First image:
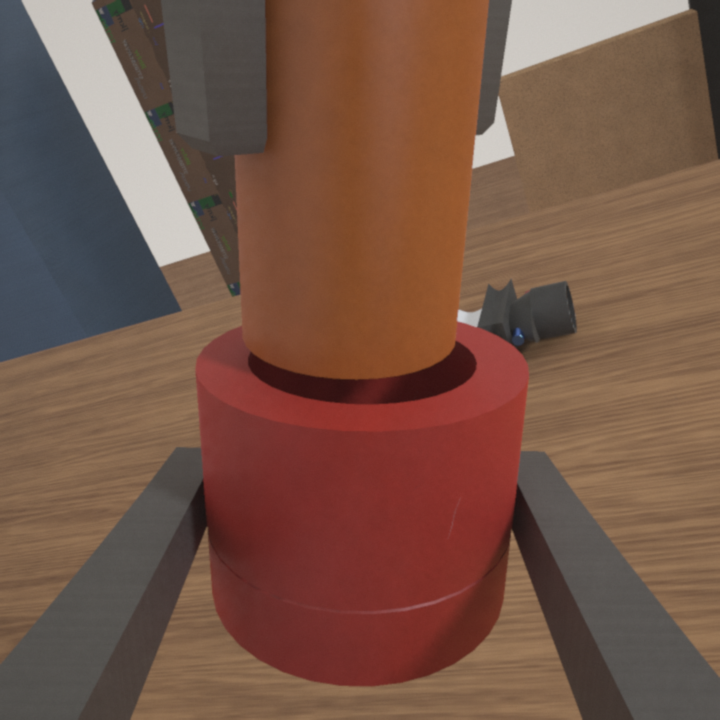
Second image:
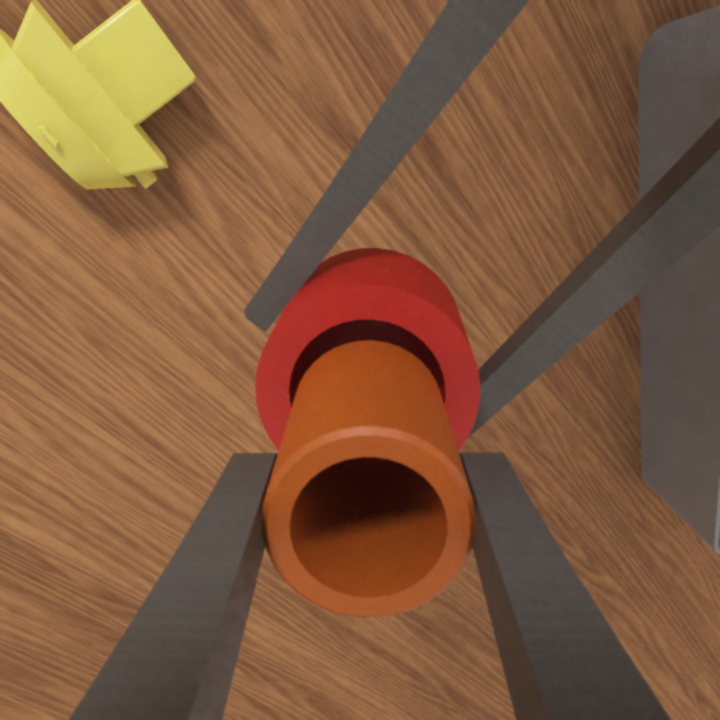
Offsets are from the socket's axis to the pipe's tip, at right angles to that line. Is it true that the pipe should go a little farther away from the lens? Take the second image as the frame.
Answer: No
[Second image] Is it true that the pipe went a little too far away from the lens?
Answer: Yes
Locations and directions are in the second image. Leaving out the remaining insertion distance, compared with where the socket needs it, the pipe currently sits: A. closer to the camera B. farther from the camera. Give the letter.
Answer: B
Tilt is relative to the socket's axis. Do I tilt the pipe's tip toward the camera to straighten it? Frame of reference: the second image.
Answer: Yes.
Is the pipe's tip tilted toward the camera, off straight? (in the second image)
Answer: No.
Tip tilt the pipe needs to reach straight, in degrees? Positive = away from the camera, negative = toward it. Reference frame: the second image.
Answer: -4°
